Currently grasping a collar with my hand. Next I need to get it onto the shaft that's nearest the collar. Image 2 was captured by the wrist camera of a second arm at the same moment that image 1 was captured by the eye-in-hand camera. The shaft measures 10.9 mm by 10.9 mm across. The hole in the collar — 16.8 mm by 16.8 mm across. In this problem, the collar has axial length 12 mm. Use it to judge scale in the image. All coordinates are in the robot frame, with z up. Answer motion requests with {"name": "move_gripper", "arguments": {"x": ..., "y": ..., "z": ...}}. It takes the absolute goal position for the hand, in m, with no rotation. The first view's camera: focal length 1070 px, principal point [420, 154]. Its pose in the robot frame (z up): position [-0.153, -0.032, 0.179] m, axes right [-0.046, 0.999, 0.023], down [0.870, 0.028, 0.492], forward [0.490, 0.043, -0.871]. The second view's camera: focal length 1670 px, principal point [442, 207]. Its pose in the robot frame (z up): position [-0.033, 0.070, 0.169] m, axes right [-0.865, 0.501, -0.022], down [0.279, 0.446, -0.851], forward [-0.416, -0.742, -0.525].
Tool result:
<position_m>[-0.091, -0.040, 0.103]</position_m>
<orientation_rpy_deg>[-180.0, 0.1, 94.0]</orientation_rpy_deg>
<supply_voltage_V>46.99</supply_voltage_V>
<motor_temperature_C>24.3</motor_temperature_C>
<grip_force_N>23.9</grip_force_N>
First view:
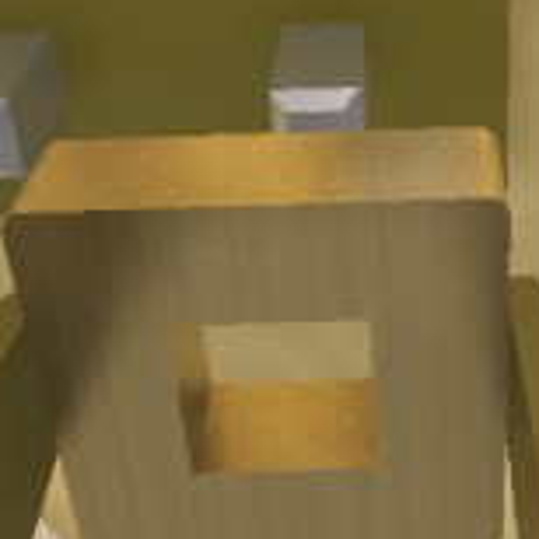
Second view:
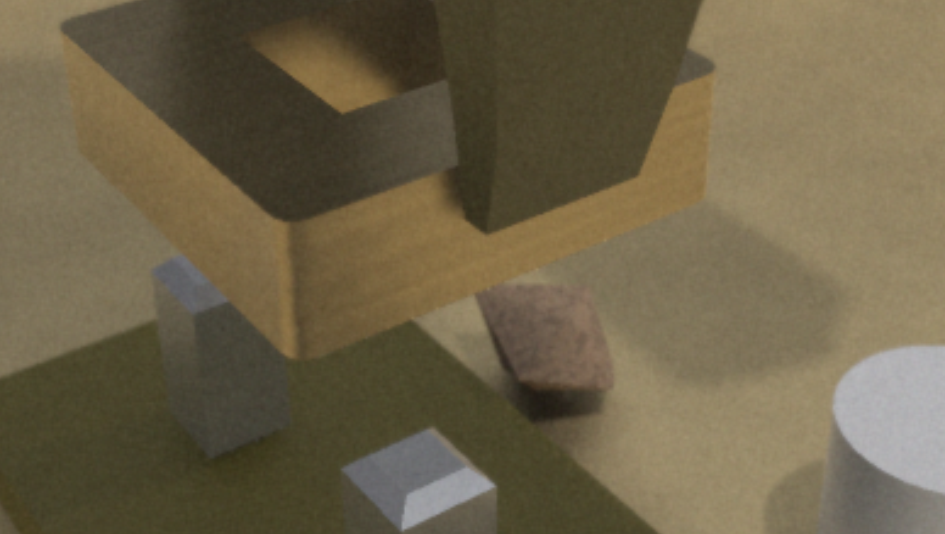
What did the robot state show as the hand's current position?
[-0.091, -0.040, 0.103]
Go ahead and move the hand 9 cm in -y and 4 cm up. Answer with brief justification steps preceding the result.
Now at [-0.091, -0.040, 0.103]
Move by [0.000, -0.090, 0.040]
x: -0.091 + 0.000 = -0.091
y: -0.040 - 0.090 = -0.130
z: 0.103 + 0.040 = 0.143
=> {"name": "move_gripper", "arguments": {"x": -0.091, "y": -0.130, "z": 0.143}}
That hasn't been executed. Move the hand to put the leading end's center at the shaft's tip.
{"name": "move_gripper", "arguments": {"x": -0.093, "y": -0.039, "z": 0.070}}
